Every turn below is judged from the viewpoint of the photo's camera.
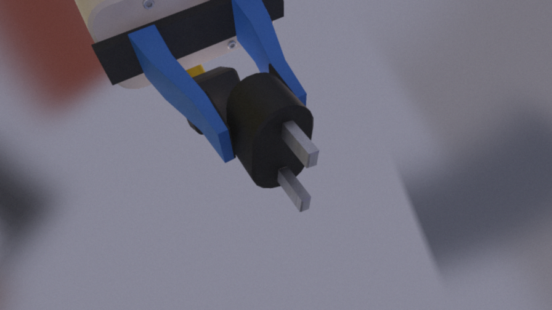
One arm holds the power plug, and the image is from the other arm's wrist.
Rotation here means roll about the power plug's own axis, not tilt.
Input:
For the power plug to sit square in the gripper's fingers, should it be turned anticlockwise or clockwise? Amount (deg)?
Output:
anticlockwise, 11.5°
